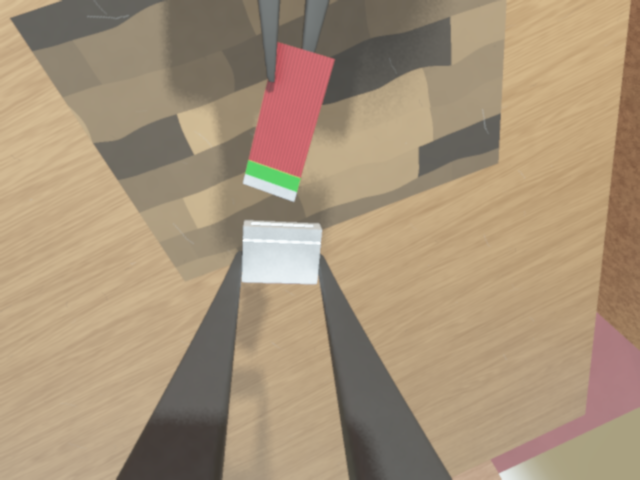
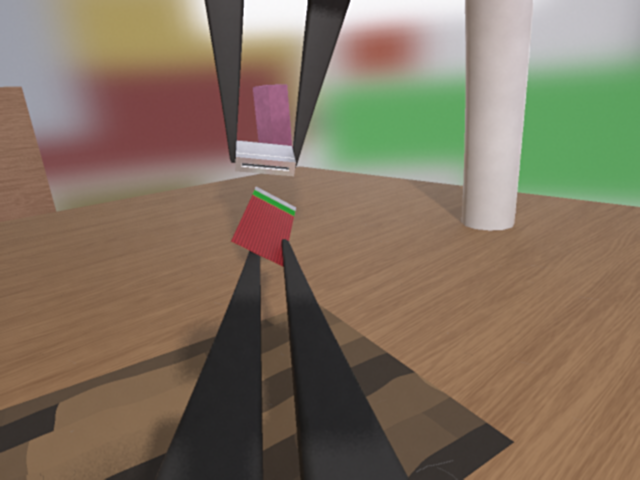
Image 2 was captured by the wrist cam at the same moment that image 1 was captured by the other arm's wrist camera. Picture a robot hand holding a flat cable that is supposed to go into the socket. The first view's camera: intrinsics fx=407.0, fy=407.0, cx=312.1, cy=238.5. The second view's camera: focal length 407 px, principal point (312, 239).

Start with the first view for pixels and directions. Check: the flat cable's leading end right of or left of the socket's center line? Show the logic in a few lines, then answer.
Tip at (268, 192), socket at (282, 225)
Gap along the axis ≈ 10.0 mm
Pushed straight in, it lands at (267, 215)
Its miss has a component of 15.9 px left
Scale that way ≈ 2.48 px/mm
Offset = 15.9 / 2.48 = 6.4 mm
So: Left

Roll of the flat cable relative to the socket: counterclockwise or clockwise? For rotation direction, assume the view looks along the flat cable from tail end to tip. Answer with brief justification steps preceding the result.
Across its tip, its midline runs from (244, 183) to (292, 201)
Matched to the socket, that would run from (242, 185) to (294, 198)
So it's rolled about 21° clockwise
So: Clockwise

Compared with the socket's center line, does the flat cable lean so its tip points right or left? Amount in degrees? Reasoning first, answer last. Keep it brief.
Tip at (268, 192)
50 mm back along its center line: (301, 65)
If it were straight, that would be at (274, 59)
The difference has a component of 27.1 px right
At about 2.73 px/mm, that's 27.1 / 2.73 = 9.9 mm
Its tail end leans asin(9.9 / 50) = 11° that way, so its tip points left
So: Left, 11 degrees

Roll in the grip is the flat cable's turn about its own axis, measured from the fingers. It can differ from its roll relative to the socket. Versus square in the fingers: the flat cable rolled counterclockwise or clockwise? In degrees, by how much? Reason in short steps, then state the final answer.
Across its tip, its midline runs from (244, 183) to (292, 201)
Square in the fingers, that would run from (242, 186) to (293, 198)
So it's rolled about 24° clockwise
So: Clockwise, 24 degrees

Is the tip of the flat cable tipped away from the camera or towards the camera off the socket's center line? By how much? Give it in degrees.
Away, 2 degrees

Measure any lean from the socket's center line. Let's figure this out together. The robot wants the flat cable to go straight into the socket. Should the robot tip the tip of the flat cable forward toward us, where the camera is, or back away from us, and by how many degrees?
Forward toward us, 2 degrees.

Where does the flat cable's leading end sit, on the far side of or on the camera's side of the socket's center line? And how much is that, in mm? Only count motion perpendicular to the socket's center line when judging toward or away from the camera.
Far side, 11.6 mm
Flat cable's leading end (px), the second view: (276, 197)
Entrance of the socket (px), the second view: (265, 166)
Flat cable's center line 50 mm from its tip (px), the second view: (259, 247)
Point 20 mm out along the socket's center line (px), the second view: (267, 183)
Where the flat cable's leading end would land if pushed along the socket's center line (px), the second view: (274, 188)

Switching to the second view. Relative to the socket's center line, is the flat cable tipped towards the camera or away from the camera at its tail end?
Towards
